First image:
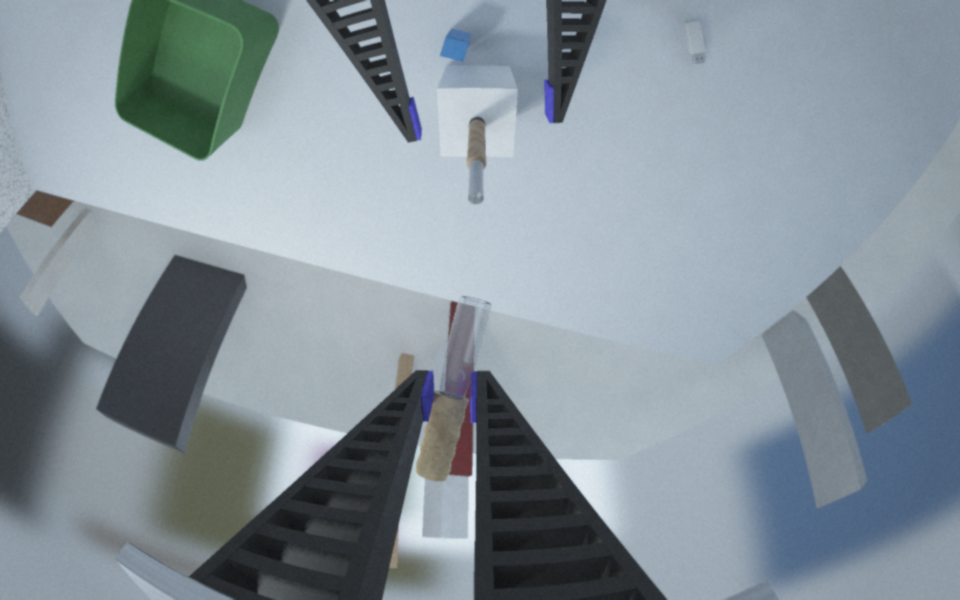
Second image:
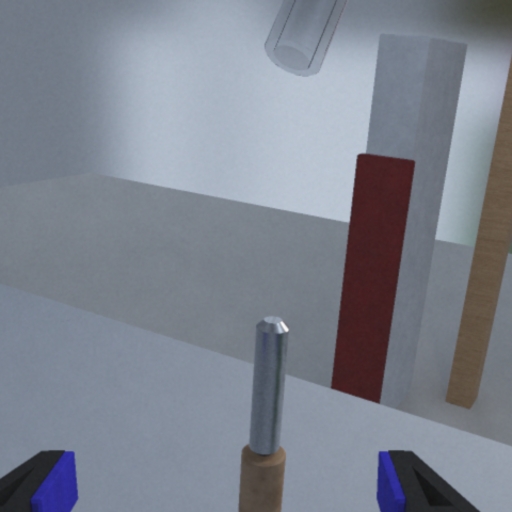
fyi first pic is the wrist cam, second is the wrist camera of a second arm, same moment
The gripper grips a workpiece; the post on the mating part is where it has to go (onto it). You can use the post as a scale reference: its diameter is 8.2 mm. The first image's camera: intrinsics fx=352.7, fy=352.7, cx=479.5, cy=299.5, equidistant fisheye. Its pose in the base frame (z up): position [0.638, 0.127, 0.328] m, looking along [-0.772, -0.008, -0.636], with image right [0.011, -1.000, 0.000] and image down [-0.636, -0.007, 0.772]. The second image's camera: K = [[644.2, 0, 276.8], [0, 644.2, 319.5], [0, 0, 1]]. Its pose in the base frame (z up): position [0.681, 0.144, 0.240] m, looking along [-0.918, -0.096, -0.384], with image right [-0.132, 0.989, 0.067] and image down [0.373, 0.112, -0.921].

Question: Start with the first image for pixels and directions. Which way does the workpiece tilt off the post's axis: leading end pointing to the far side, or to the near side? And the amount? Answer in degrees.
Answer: 32.4° to the near side

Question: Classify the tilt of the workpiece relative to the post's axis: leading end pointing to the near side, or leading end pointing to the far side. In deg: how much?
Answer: 32.4° to the near side

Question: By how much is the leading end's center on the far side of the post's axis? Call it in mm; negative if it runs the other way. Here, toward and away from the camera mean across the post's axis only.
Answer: 7

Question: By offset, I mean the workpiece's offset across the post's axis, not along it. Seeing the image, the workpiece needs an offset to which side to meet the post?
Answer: The left

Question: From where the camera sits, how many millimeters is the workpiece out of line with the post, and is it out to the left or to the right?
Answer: 1 mm, to the right

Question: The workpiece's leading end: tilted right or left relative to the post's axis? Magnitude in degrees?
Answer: 13.9° right

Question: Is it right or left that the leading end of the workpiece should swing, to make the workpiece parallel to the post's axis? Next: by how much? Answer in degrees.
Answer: 13.9° left
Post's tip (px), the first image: (475, 200)
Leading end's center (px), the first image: (476, 300)
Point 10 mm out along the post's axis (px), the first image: (475, 212)
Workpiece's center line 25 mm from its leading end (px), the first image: (460, 361)
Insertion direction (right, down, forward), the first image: [0.00, -0.77, 0.64]
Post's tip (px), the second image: (273, 319)
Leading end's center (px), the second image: (291, 58)
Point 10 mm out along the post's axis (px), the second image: (275, 281)
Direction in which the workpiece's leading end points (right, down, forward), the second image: [-0.36, 0.92, -0.14]
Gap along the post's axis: 59 mm
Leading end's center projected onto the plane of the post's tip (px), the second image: (274, 309)
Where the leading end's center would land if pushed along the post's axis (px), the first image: (477, 211)
